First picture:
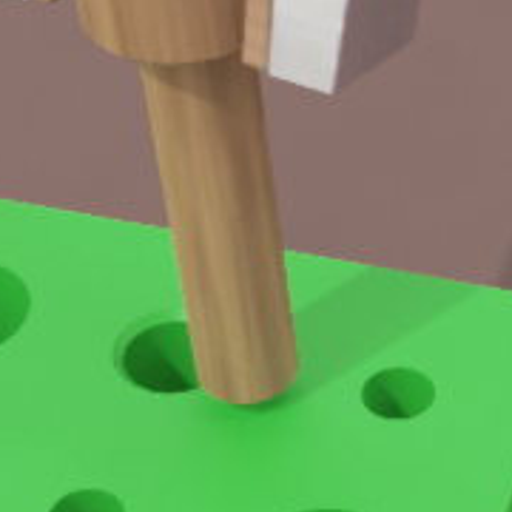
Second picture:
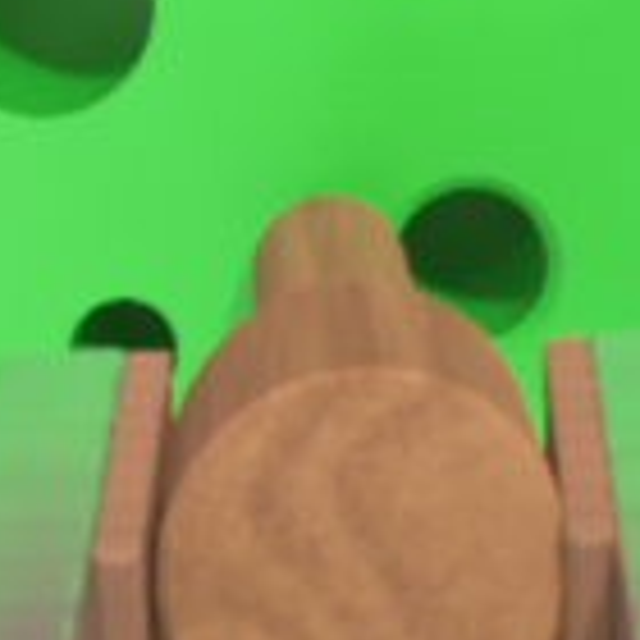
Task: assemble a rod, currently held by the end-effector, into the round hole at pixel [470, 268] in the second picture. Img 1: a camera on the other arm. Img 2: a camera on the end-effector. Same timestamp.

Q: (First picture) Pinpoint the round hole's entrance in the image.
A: (173, 350)
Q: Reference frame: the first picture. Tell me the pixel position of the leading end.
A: (248, 368)
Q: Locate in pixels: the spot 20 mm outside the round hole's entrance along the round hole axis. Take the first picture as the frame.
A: (153, 205)
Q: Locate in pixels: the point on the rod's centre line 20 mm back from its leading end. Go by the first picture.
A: (224, 218)
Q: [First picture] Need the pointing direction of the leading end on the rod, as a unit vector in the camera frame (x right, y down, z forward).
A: [0.08, 0.66, 0.75]
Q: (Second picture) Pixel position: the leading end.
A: (327, 270)
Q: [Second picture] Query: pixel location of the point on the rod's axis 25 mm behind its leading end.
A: (339, 365)
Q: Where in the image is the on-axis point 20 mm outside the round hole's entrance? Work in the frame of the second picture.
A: (479, 341)
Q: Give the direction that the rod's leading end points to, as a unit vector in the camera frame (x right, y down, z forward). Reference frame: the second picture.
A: [-0.11, 0.00, 0.99]
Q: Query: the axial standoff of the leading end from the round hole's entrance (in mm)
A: 2.4
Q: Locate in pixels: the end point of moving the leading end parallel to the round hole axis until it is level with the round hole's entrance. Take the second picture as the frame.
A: (328, 262)
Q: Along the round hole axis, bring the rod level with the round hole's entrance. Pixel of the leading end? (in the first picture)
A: (249, 384)
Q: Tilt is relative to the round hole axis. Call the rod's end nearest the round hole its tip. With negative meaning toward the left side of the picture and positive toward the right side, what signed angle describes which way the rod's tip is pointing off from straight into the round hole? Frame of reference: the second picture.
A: -3°
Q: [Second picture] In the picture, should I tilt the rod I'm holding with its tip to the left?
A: No
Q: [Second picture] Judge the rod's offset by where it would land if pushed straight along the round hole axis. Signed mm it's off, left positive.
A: 10.2 mm
